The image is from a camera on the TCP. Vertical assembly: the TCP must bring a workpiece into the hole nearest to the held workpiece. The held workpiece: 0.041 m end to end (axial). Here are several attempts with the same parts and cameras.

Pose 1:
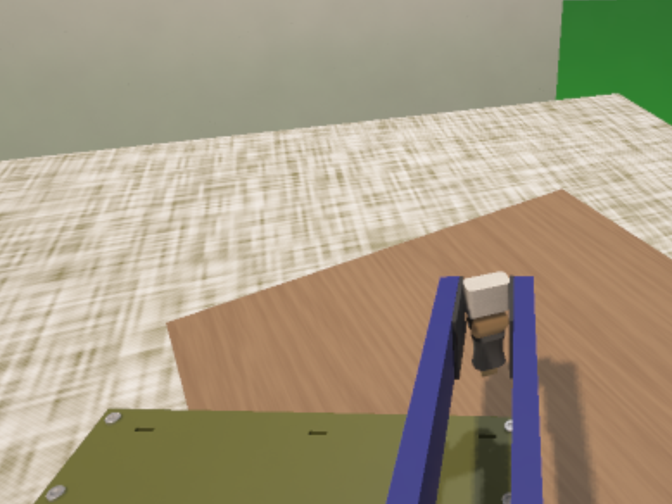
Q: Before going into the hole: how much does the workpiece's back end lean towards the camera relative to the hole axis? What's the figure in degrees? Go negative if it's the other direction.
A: -5

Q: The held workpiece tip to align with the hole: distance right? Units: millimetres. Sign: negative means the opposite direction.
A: 0.0

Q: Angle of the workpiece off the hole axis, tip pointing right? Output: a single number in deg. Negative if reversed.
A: 3

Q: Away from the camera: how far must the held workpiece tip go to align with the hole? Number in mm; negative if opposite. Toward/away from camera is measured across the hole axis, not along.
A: -8.0

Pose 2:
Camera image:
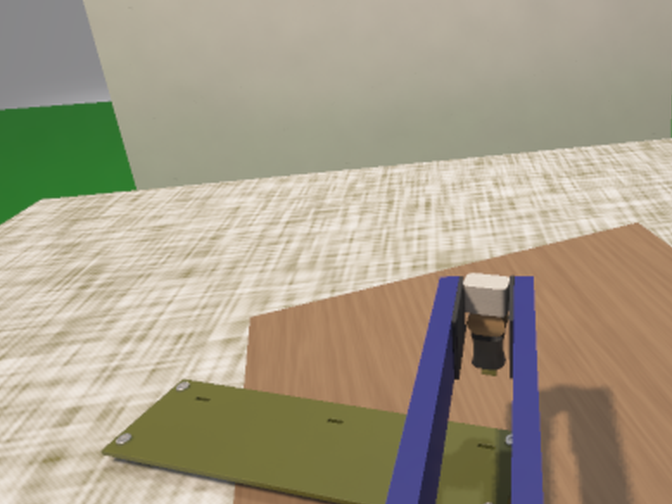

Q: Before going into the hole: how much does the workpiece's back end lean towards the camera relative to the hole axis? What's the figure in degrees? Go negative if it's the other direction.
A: 1

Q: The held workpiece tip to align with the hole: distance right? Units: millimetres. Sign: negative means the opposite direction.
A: -3.3

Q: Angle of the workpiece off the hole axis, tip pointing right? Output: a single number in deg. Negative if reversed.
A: -2

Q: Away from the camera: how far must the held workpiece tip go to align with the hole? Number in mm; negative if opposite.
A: -9.0

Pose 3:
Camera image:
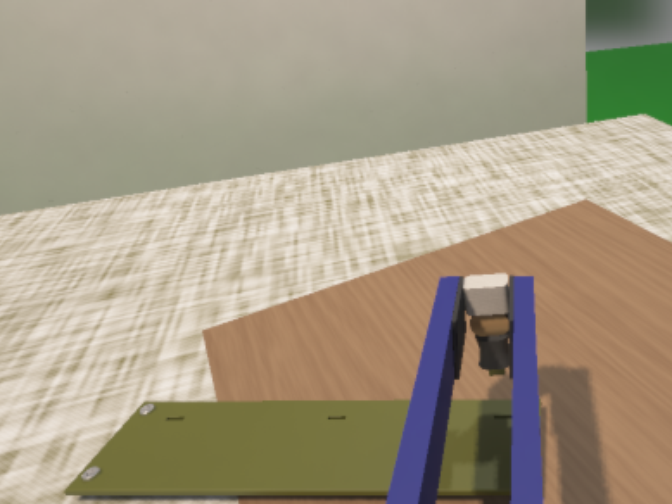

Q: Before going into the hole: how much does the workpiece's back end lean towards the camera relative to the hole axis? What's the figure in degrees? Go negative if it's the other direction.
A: 0

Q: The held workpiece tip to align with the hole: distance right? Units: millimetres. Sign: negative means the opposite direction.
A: 0.9

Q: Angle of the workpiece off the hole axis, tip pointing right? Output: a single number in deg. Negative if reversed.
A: 3

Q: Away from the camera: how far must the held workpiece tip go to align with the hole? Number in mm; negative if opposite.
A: -4.7

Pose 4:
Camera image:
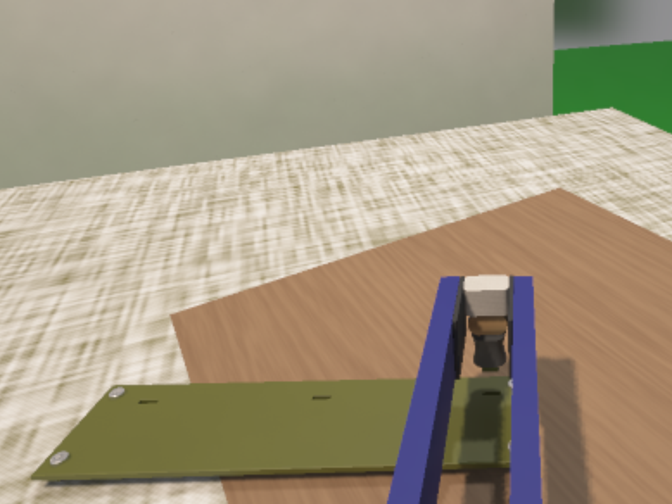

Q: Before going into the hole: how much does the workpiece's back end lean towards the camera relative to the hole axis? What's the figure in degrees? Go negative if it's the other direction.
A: 4

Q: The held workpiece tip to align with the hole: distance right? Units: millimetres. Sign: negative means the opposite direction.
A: 0.2

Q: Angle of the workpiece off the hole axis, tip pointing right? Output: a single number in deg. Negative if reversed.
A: 1

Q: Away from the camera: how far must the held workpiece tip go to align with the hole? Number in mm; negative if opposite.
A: -3.2

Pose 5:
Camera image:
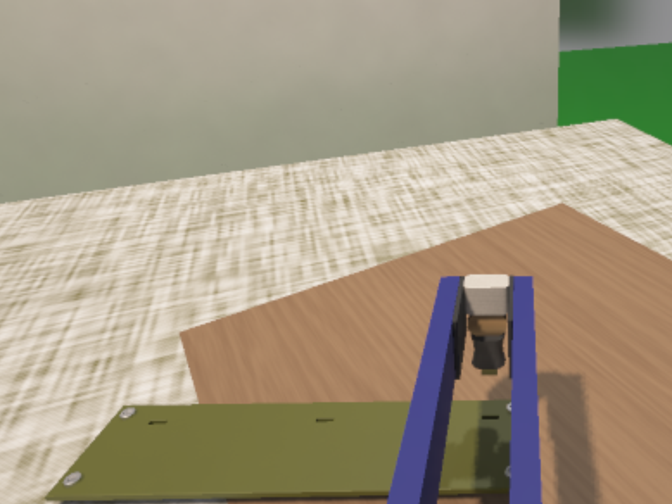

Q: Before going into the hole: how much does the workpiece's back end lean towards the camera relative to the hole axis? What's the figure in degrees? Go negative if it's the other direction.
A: 0

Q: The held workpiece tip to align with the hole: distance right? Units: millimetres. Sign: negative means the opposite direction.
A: 0.0

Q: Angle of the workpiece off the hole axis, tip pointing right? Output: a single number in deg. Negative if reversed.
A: 0

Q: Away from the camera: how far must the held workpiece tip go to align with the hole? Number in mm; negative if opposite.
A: 0.0

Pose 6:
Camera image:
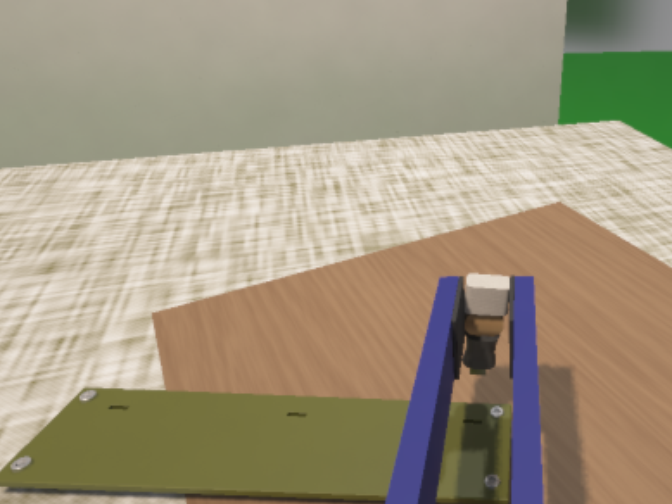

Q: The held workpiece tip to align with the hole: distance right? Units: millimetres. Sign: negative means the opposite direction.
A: -1.4

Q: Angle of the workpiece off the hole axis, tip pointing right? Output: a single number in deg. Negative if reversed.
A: -4

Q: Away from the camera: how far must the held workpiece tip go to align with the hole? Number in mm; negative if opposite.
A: -10.4

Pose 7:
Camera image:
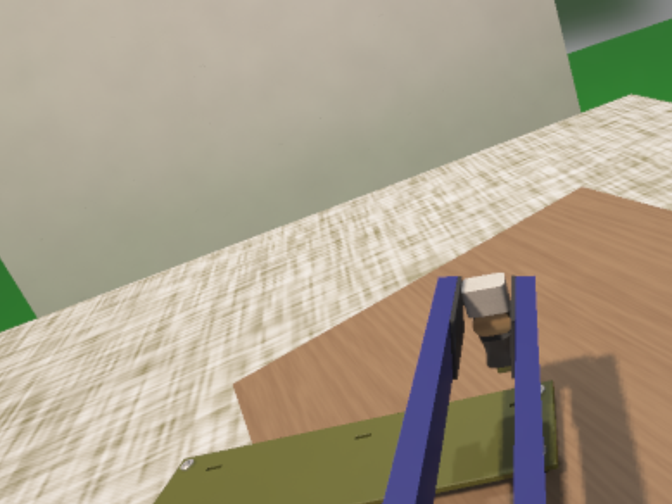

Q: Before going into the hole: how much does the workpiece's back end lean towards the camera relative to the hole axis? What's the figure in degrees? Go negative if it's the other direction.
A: 4

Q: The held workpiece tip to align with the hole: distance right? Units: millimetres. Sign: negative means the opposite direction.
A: 0.4

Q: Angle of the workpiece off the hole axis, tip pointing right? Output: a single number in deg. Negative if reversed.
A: -3

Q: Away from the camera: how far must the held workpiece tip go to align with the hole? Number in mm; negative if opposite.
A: 1.3

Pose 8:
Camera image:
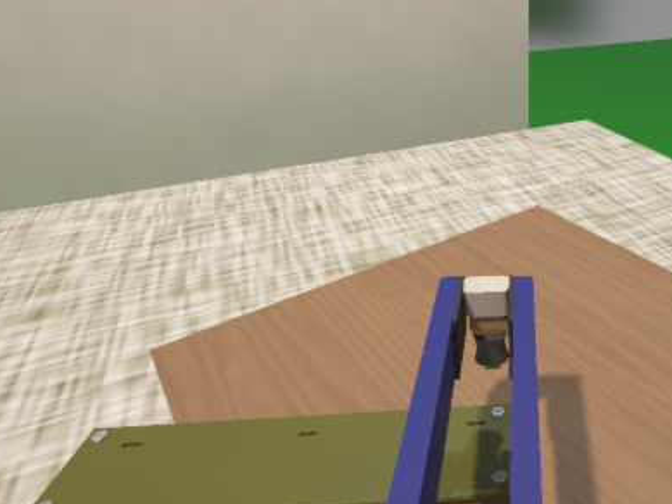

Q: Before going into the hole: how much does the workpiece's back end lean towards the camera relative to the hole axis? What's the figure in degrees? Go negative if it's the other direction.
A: 7

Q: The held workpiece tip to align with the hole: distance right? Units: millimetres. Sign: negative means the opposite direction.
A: -7.2

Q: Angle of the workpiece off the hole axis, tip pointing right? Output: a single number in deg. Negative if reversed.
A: 2

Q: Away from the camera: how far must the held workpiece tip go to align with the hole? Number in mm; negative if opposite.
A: -3.0
